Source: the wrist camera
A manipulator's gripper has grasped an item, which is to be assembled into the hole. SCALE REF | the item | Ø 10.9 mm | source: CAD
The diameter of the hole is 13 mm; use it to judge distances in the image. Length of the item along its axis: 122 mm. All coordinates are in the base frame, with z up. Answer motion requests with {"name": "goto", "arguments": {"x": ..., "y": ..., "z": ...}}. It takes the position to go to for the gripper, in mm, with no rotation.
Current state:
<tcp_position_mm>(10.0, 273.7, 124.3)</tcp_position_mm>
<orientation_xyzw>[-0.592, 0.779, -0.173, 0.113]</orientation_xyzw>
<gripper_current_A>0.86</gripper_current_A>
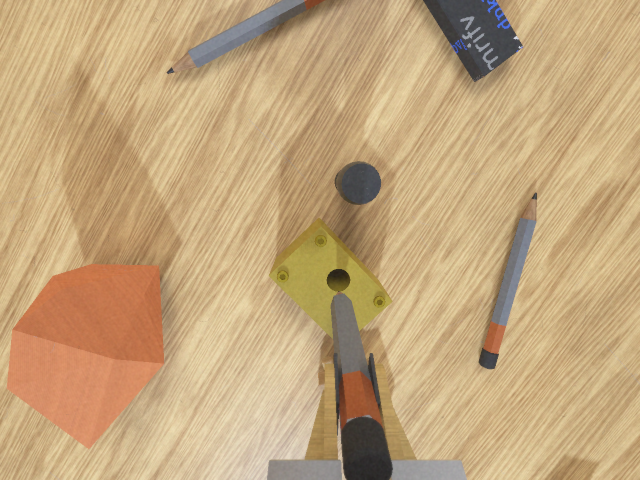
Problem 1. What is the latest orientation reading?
[-0.592, 0.779, -0.173, 0.113]
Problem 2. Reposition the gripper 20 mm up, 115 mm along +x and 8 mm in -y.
{"name": "goto", "arguments": {"x": 125.0, "y": 265.7, "z": 144.3}}
